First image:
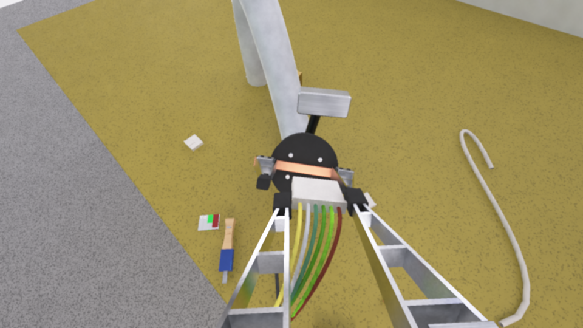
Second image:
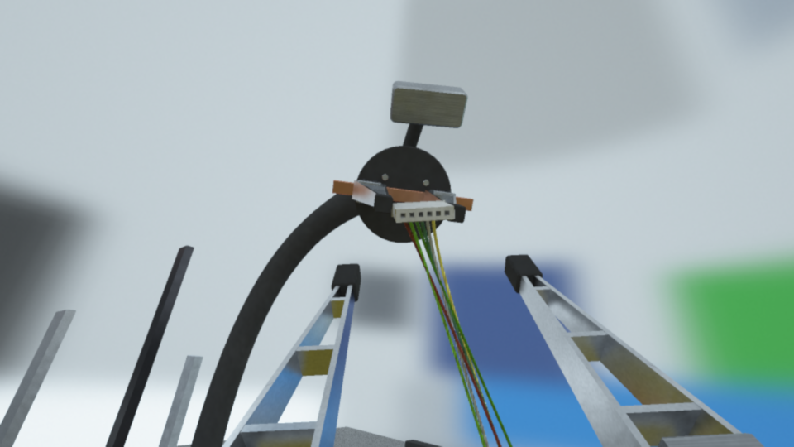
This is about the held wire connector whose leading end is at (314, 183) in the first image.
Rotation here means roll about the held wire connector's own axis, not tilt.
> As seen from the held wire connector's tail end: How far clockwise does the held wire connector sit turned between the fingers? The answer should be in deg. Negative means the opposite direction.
11

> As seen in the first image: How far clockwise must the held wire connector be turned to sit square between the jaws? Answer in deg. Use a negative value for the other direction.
-11

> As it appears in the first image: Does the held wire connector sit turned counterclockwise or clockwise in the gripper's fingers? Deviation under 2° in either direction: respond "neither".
clockwise

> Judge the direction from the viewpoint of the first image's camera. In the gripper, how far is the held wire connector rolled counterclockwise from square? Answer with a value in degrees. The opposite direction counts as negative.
-11
